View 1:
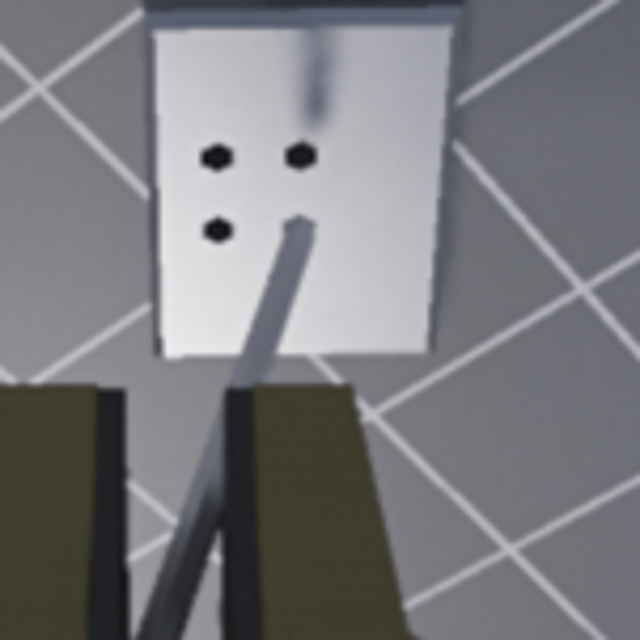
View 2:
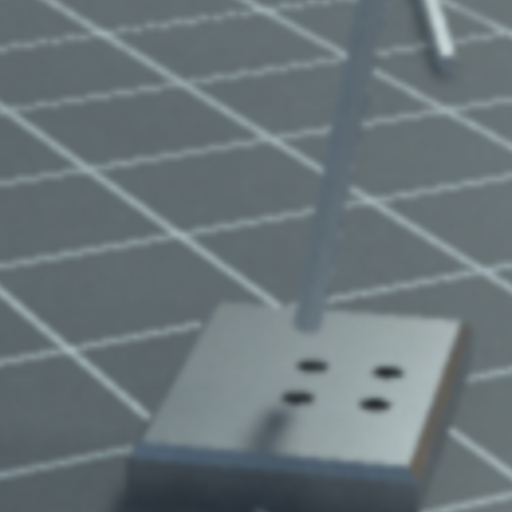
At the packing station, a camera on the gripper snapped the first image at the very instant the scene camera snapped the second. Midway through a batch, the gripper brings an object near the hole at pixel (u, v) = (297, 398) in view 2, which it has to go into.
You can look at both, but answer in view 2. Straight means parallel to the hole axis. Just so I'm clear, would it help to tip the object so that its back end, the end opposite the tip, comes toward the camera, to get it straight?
No
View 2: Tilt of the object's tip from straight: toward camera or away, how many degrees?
Away, 14°
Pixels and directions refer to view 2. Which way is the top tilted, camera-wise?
Toward the camera.
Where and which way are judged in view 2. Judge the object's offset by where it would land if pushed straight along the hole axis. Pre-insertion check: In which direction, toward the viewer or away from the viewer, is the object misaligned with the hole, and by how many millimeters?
Away from the viewer, 3.8 mm
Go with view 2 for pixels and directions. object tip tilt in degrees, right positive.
-8
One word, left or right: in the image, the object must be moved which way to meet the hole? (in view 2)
left
